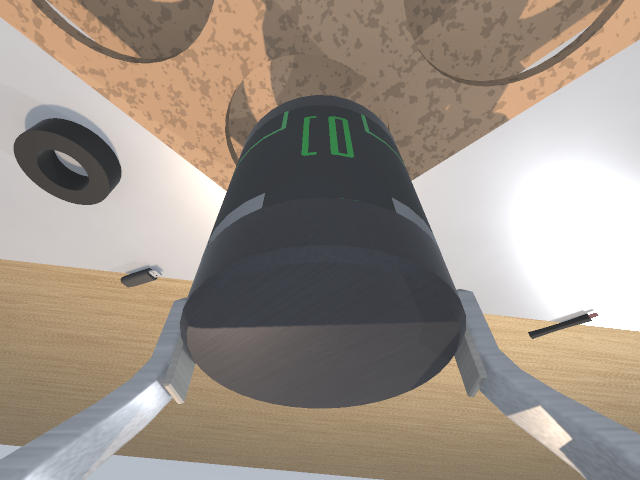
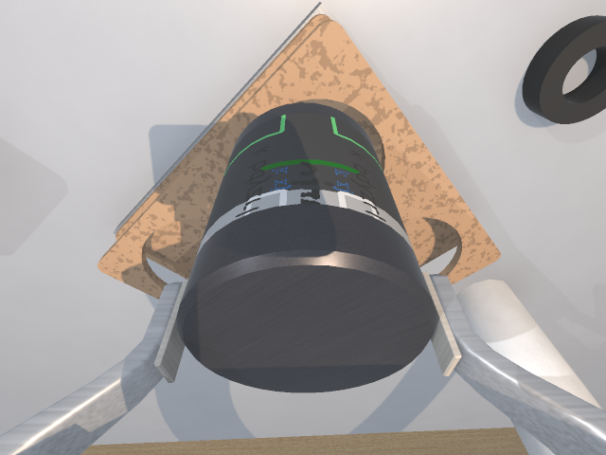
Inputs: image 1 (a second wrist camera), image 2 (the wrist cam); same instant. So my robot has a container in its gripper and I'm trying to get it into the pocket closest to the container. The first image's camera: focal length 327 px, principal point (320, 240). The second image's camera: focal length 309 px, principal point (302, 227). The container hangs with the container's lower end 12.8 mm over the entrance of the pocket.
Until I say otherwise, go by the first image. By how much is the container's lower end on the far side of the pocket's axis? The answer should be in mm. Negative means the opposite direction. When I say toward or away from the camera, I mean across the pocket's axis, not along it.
5.5

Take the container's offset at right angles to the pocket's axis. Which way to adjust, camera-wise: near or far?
Near.

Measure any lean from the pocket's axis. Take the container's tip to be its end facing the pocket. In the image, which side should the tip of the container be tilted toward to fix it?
Right

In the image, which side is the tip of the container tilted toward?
Left

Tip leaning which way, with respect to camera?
Away from the camera.

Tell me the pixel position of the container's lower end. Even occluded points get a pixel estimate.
(320, 174)

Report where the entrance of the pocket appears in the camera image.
(306, 144)

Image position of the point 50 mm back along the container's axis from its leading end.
(321, 258)

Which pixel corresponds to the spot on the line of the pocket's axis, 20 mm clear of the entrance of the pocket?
(302, 169)

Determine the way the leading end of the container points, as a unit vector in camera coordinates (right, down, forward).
[-0.01, -0.66, 0.75]

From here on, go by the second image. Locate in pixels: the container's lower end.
(303, 174)

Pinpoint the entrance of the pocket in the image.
(314, 172)

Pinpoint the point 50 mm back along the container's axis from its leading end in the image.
(305, 254)

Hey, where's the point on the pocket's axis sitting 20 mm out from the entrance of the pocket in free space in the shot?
(319, 194)

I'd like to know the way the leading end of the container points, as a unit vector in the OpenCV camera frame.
[-0.01, -0.66, 0.75]

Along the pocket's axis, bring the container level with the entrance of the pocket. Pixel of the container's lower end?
(301, 161)

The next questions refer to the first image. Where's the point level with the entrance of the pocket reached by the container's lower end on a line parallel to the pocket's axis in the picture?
(321, 158)

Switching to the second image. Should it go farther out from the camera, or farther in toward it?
Farther out from the camera, 7.5 mm.

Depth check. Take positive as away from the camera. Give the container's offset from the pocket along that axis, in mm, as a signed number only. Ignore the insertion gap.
-7.5
